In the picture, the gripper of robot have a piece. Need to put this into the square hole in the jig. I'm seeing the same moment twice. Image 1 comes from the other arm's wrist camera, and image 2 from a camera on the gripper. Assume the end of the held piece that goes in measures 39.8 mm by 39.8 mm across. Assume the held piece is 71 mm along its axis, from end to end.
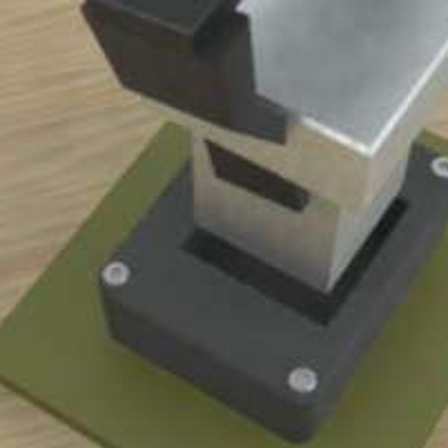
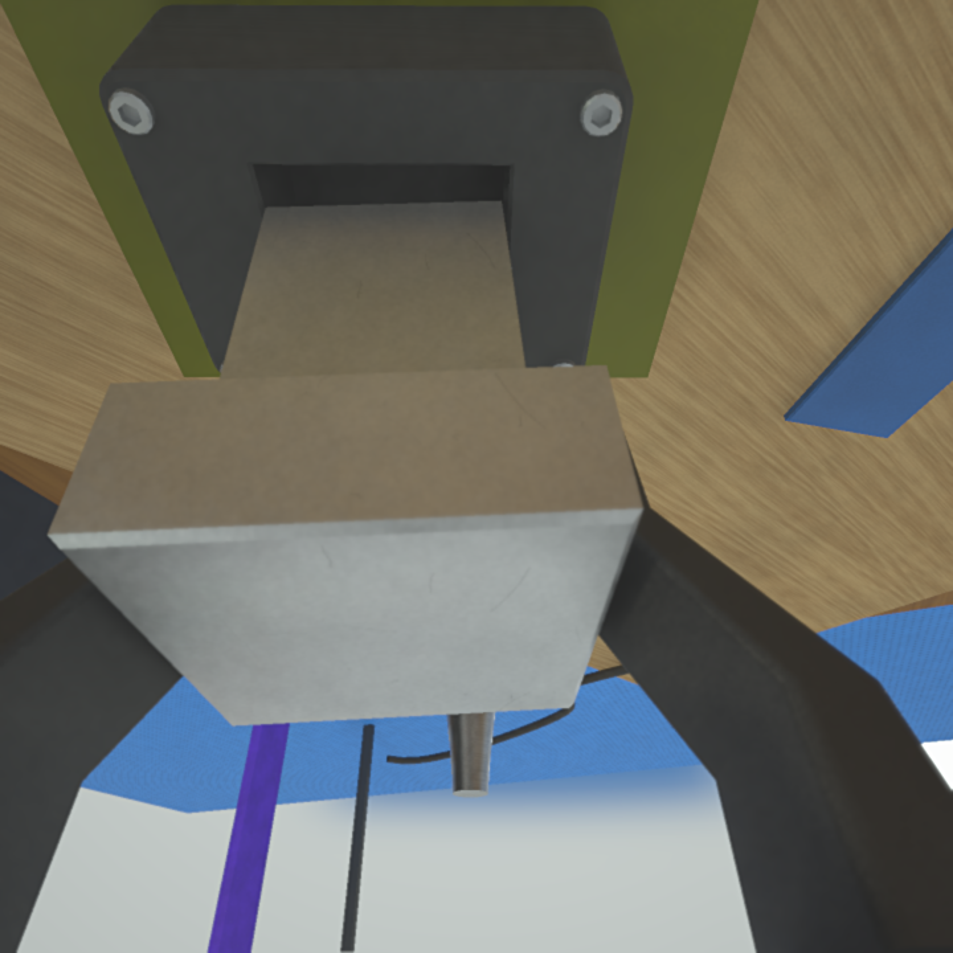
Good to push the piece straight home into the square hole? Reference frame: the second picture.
No. Tilt the piece's back end 3° left, pivoting on its tip. Then push it straight in.
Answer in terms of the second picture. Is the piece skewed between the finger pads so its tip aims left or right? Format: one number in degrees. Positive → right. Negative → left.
-3
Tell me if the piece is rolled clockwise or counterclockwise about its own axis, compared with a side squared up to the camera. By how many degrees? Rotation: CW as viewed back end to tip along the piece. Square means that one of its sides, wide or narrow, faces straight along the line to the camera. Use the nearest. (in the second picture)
7° counterclockwise
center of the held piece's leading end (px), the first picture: [299, 205]
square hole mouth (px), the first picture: [296, 224]
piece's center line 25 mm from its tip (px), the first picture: [305, 145]
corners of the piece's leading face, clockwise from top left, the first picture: [273, 124], [401, 187], [326, 294], [194, 224]
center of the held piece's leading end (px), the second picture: [395, 301]
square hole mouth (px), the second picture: [393, 276]
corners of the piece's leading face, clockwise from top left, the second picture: [265, 207], [501, 200], [496, 373], [313, 379]
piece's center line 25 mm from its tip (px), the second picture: [392, 393]
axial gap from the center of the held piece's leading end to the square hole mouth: 7.9 mm
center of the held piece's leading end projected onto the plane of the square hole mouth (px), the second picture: [398, 276]
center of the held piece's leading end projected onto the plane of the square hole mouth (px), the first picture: [297, 221]
